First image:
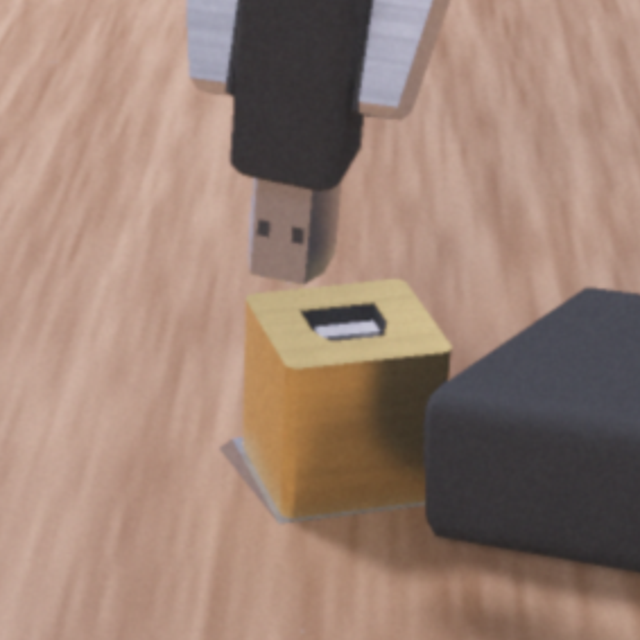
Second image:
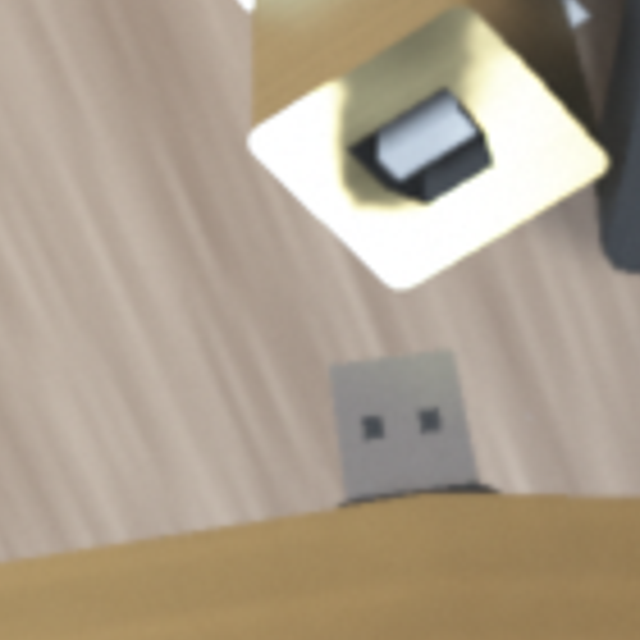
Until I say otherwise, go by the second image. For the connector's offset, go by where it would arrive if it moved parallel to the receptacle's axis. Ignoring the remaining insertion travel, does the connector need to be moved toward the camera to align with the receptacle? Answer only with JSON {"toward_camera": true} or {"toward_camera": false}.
{"toward_camera": true}

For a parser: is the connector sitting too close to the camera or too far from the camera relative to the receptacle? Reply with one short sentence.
It is too far from the camera.

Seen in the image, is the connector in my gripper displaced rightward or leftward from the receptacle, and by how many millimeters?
Leftward, 4 mm

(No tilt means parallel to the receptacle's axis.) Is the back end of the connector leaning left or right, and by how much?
Right, 4°

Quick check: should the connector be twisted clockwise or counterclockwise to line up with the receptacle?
counterclockwise

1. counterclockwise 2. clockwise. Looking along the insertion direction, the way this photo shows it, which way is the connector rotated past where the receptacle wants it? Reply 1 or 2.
2

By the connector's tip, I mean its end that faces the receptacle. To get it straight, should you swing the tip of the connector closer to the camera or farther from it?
farther

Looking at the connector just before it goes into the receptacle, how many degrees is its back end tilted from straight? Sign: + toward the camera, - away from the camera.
-4°
